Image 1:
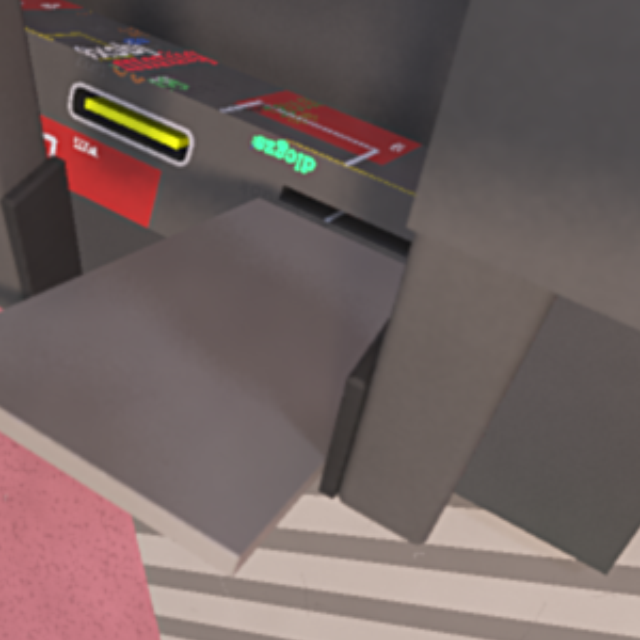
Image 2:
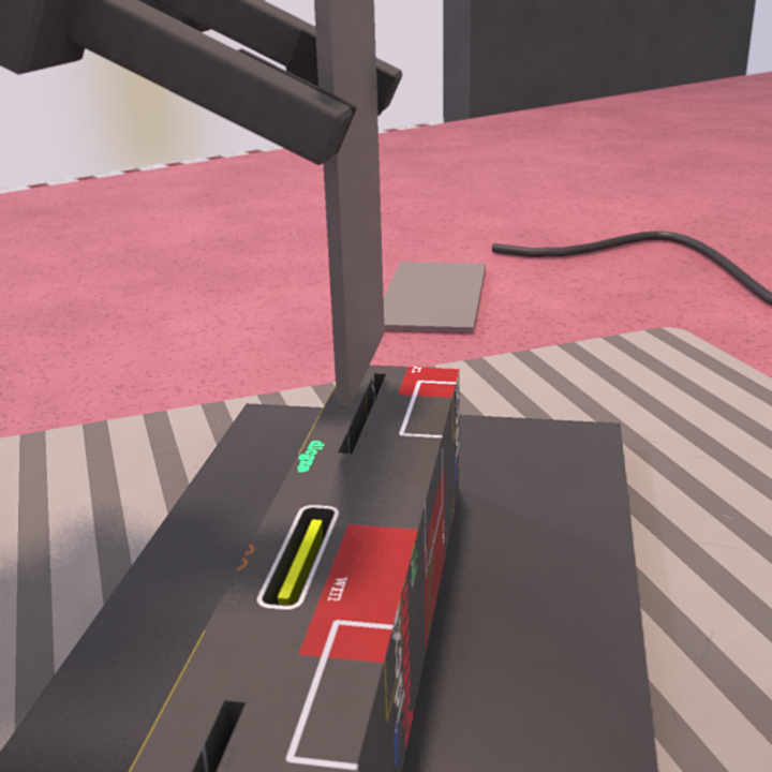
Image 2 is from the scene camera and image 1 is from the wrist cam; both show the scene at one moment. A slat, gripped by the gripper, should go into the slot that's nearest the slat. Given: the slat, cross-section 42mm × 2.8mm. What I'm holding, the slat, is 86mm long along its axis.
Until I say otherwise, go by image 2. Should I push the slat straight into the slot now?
Yes. It's lined up and straight, so push it straight in.
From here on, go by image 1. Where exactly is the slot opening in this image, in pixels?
(378, 235)
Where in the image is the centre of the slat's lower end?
(357, 250)
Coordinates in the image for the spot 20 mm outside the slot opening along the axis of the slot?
(339, 262)
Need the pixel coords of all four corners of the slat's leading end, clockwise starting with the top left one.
(259, 197), (470, 293), (463, 308), (255, 211)
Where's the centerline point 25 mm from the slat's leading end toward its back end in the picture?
(301, 289)
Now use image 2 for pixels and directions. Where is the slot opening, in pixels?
(364, 410)
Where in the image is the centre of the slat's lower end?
(362, 367)
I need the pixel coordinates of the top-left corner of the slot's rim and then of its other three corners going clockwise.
(374, 373), (386, 373), (352, 453), (337, 452)
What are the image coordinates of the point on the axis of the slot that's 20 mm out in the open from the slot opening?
(360, 331)
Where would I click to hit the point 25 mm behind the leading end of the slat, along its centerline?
(358, 263)
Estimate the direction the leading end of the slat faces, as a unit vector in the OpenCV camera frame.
[0.03, 0.90, 0.42]
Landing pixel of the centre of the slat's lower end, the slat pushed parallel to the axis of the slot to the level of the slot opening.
(364, 410)
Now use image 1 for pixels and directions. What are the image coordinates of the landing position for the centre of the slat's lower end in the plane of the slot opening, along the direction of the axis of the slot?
(377, 236)
